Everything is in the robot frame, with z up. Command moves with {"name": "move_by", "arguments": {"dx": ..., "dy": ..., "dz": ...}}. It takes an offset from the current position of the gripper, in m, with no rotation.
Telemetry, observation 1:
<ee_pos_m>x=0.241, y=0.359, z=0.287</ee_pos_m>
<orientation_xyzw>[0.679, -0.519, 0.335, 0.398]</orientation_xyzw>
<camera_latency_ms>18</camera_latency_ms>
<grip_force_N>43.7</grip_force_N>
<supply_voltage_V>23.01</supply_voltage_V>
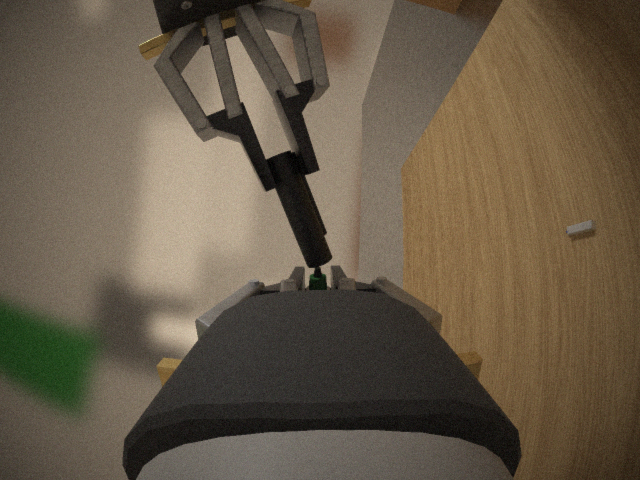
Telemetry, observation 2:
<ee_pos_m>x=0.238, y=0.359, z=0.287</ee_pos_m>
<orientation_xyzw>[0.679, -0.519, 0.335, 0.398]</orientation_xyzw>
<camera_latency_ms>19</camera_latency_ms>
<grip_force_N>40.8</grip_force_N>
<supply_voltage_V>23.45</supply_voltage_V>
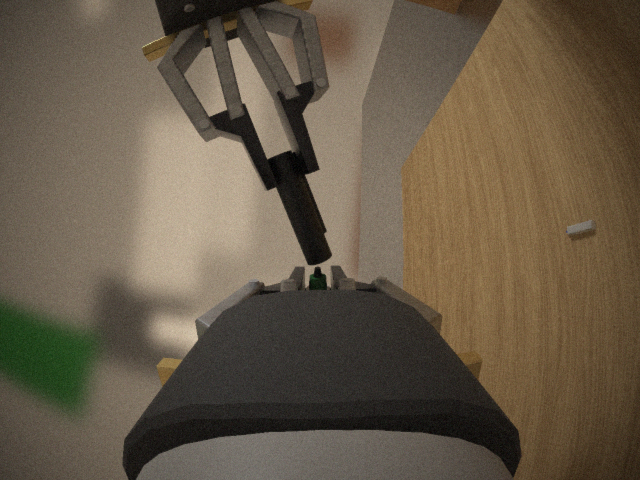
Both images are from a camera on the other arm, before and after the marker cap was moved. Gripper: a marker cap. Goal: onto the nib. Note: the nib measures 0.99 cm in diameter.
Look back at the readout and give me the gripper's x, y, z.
x=0.238, y=0.359, z=0.287
